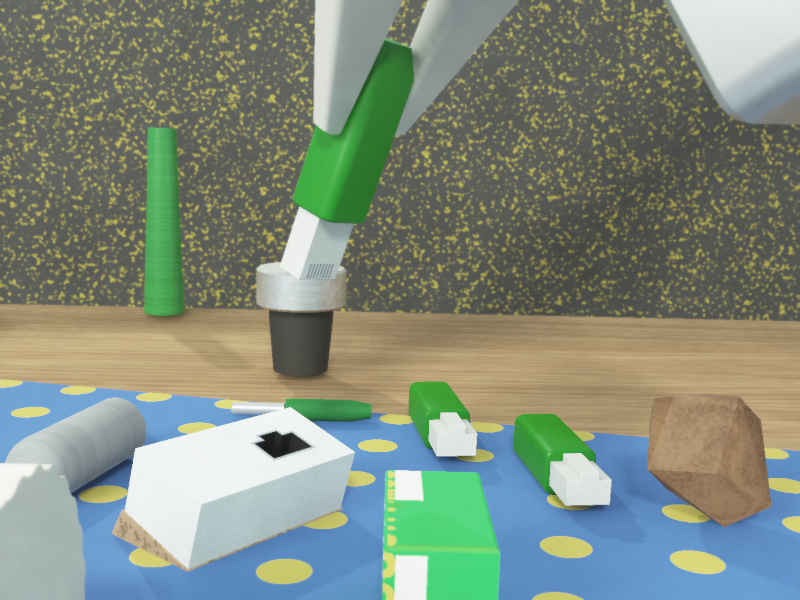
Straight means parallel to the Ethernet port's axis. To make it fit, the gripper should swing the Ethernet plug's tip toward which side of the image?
Right
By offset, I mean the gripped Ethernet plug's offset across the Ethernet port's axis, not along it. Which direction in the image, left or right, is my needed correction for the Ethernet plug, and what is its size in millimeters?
Right, 3.4 mm
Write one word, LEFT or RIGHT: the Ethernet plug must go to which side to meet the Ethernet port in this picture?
RIGHT
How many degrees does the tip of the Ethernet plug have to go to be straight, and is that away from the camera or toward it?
2°, away from the camera
